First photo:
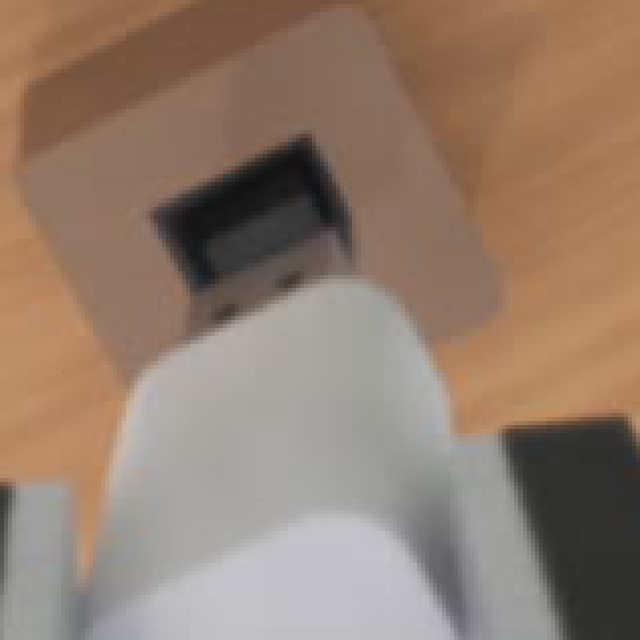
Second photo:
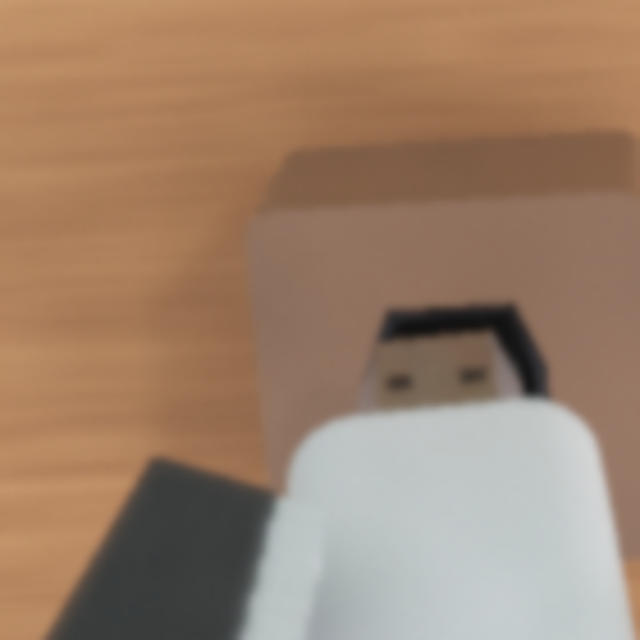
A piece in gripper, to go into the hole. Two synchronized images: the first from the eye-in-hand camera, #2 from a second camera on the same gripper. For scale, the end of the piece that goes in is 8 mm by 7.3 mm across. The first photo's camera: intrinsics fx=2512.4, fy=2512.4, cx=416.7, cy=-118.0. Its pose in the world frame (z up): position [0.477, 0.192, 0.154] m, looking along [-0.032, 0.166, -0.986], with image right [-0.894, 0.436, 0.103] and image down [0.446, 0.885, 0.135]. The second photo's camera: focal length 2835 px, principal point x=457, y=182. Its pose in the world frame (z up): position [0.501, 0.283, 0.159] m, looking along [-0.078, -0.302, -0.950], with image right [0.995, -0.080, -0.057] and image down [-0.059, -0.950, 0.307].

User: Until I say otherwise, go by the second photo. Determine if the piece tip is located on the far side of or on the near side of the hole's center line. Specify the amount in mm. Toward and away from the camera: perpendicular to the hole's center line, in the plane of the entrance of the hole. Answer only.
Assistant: Near side, 2 mm

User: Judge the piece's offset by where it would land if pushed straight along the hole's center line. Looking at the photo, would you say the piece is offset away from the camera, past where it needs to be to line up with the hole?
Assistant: No

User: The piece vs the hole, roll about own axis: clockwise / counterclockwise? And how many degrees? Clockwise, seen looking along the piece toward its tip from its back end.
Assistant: Counterclockwise, 1°

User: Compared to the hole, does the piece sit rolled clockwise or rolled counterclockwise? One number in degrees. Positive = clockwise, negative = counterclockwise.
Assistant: -1

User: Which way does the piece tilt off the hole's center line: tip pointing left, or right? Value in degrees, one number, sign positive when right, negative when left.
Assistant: -6

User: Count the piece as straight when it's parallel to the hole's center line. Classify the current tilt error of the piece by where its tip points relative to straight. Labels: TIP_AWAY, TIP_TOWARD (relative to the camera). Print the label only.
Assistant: TIP_TOWARD

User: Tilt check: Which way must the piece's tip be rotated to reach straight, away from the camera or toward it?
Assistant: The tip must be rotated 3° away from the camera.
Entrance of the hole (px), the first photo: x=264, y=241
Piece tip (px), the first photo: x=294, y=321
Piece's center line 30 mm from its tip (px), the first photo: x=275, y=582
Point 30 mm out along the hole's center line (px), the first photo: x=319, y=482
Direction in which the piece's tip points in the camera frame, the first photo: [-0.02, -0.17, 0.99]
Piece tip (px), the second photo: x=440, y=404
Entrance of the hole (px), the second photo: x=457, y=388
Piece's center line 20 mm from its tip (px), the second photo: x=452, y=584
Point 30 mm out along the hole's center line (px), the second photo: x=412, y=607
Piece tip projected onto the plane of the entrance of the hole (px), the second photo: x=451, y=356
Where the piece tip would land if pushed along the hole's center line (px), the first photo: x=281, y=266
